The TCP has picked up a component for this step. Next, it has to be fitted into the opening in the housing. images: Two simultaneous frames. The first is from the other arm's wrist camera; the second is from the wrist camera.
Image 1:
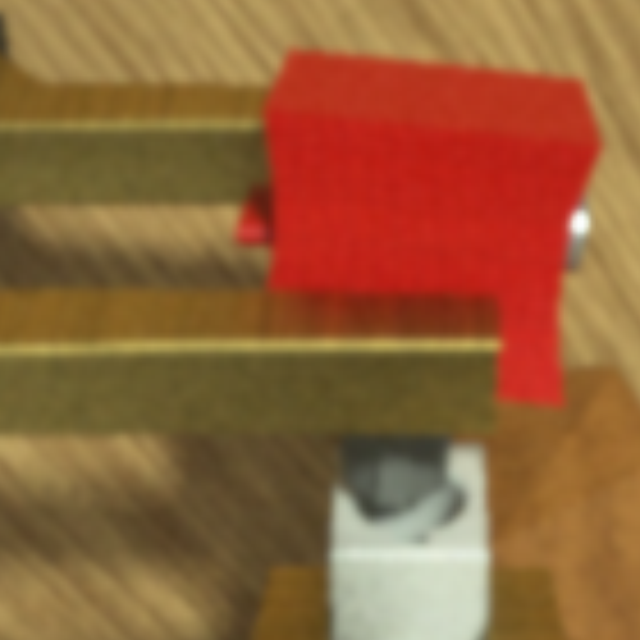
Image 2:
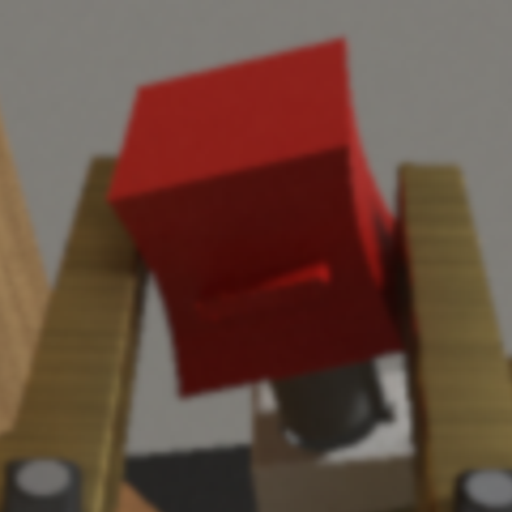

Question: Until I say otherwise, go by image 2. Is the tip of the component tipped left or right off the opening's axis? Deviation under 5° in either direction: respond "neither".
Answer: right
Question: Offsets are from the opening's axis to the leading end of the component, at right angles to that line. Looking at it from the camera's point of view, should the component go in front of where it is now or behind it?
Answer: behind
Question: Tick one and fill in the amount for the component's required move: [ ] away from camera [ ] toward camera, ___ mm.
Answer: Away from camera, 1.7 mm
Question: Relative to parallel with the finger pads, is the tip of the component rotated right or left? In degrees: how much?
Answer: right, 16.5°
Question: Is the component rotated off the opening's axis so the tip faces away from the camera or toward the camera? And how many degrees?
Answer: toward, 6.0°
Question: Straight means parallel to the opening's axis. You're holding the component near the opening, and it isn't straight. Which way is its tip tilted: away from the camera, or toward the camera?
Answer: toward
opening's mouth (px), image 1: (409, 495)
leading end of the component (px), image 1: (393, 477)
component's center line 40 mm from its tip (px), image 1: (432, 112)
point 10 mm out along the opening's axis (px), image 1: (409, 418)
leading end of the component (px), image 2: (326, 413)
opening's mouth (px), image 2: (329, 418)
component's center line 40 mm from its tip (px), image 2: (239, 129)
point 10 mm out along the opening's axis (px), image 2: (322, 355)
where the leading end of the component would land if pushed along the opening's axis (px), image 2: (328, 427)
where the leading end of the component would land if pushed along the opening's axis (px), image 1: (393, 494)
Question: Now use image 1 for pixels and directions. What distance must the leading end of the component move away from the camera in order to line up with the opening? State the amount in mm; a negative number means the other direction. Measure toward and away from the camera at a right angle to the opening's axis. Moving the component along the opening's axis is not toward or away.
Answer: -0.2
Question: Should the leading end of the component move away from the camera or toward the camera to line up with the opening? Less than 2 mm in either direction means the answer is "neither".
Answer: neither
